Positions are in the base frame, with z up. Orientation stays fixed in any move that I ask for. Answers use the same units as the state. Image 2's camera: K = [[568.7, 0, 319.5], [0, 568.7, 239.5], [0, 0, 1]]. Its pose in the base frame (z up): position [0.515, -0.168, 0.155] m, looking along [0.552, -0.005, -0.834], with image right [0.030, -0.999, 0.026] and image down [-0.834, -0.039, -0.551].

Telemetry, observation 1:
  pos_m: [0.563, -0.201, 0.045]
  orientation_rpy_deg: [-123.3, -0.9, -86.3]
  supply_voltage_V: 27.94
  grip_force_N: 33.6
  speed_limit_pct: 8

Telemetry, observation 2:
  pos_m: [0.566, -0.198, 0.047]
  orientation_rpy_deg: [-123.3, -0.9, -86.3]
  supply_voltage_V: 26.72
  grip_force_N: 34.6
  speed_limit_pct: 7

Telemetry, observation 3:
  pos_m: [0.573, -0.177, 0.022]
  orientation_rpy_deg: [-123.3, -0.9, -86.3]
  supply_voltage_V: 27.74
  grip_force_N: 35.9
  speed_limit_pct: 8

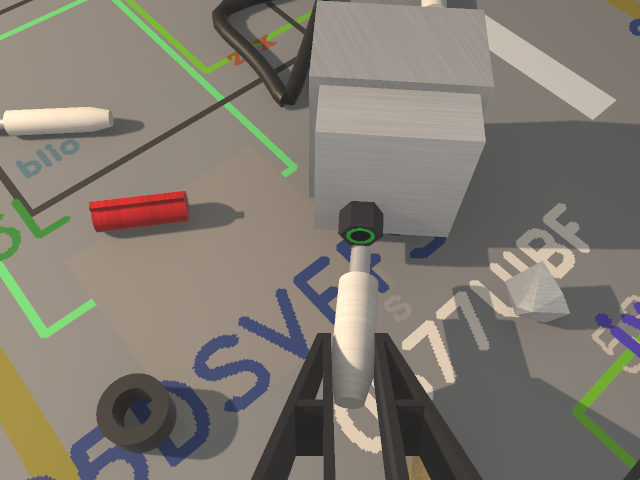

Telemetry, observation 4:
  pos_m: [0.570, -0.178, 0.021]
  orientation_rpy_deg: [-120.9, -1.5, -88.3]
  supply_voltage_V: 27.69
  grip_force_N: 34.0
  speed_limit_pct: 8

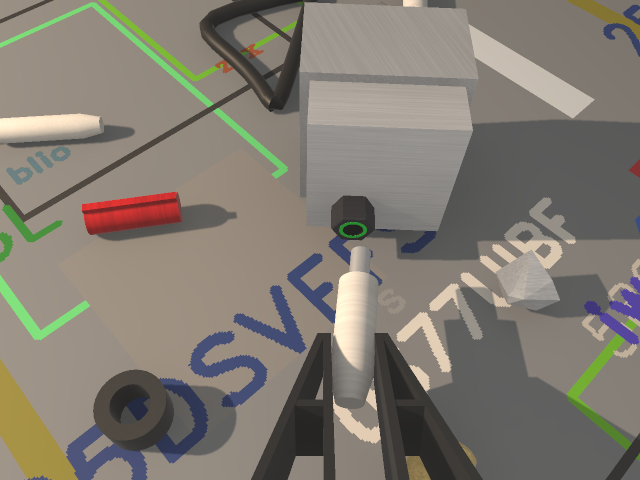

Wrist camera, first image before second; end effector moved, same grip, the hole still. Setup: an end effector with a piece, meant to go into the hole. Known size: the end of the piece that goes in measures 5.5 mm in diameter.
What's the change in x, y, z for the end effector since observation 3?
[-0.003, -0.001, -0.001]

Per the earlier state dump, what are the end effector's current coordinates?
[0.570, -0.178, 0.021]

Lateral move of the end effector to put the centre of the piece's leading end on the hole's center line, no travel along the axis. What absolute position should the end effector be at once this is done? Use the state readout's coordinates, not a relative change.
[0.570, -0.176, 0.016]

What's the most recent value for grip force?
34.0 N

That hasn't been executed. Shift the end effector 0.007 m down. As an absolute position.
[0.570, -0.178, 0.014]
